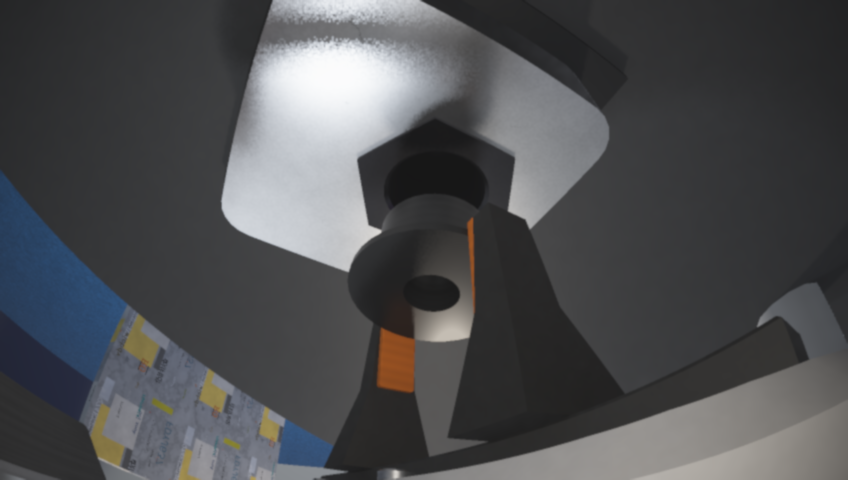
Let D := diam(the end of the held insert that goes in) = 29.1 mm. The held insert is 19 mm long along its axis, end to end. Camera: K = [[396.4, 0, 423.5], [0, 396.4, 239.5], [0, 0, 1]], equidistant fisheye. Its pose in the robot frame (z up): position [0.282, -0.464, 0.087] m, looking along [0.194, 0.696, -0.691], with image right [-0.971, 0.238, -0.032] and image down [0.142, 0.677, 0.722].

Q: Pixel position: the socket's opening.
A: (436, 194)
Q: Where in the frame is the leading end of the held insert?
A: (435, 238)
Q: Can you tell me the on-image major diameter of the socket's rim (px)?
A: 98 px
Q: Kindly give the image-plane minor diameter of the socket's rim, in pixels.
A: 75 px
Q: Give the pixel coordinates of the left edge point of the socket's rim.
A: (387, 193)
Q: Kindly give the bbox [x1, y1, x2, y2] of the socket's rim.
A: [387, 153, 485, 228]
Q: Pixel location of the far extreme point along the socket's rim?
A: (435, 229)
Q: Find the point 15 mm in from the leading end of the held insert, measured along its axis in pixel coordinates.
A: (432, 280)
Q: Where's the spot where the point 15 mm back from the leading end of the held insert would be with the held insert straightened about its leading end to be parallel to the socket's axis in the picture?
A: (435, 283)
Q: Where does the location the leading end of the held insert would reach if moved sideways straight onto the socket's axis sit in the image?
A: (435, 238)
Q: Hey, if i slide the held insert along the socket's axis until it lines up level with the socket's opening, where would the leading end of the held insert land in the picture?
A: (436, 194)
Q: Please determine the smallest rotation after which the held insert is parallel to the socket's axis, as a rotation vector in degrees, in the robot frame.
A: [-5, -1, 0]
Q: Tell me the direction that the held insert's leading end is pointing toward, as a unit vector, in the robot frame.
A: [-0.02, 0.08, -1.00]
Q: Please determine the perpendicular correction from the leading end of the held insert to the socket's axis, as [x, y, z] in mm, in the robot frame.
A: [0.0, 0.0, 0.0]
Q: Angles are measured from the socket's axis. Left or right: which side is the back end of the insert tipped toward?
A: Left
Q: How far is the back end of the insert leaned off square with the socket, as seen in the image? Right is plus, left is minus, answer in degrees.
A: -2°
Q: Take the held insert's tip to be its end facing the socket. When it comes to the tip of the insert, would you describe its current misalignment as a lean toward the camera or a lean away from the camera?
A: Away
